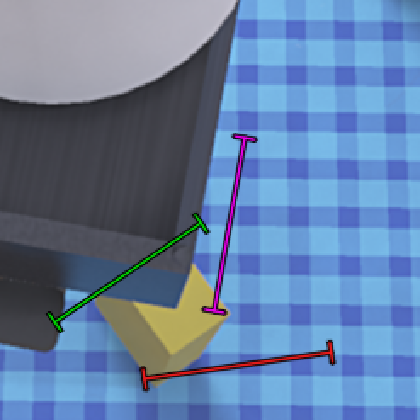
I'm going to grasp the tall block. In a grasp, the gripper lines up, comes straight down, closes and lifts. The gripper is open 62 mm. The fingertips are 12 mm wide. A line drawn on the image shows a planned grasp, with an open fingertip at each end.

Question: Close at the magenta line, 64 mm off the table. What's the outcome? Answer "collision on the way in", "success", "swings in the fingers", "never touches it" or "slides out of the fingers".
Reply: collision on the way in
